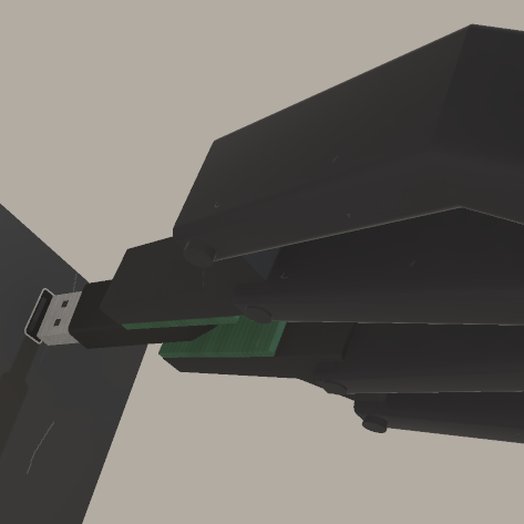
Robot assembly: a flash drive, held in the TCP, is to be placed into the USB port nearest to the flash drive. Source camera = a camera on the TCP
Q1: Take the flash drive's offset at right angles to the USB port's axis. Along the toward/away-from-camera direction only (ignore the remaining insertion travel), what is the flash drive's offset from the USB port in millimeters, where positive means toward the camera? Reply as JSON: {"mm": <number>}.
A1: {"mm": 0.7}
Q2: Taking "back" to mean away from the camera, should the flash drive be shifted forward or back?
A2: back
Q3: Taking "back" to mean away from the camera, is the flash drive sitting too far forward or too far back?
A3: too far forward
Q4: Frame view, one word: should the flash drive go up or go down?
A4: up
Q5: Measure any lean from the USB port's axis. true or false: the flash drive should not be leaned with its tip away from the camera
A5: false
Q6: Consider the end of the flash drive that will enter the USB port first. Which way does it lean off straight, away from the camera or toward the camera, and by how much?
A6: Toward the camera, 4°
